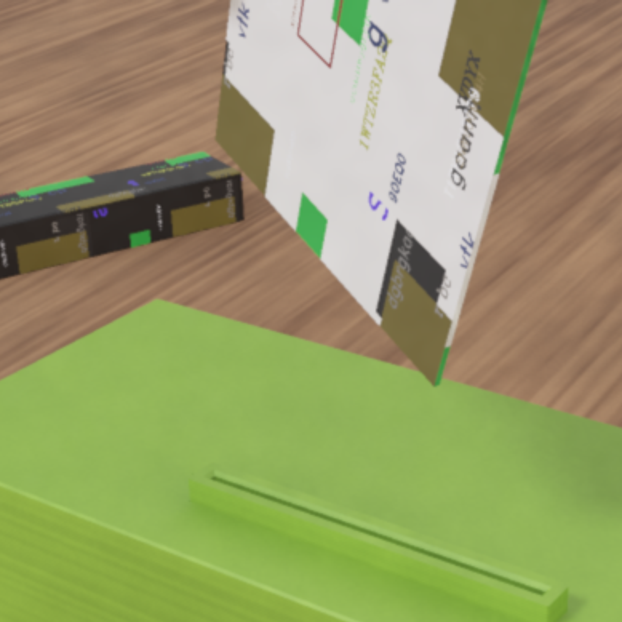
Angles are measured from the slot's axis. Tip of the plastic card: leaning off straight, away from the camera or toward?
Away
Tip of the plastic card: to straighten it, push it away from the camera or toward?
Toward
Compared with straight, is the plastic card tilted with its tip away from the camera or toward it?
It's tilted with its tip away from the camera.
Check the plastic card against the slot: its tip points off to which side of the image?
Left
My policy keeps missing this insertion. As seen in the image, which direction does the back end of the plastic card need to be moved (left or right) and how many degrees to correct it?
Left, 10 degrees
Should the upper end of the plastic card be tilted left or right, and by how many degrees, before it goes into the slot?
Left, 10 degrees
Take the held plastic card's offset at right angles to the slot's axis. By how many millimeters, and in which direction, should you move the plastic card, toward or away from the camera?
12.6 mm toward the camera
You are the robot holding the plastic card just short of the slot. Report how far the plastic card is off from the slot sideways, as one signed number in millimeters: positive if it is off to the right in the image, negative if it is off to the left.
-5.3 mm
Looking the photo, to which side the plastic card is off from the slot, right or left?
Left
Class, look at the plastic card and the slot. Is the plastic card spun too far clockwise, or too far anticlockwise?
clockwise
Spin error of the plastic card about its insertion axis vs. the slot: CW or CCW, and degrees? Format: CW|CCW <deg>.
CW 20
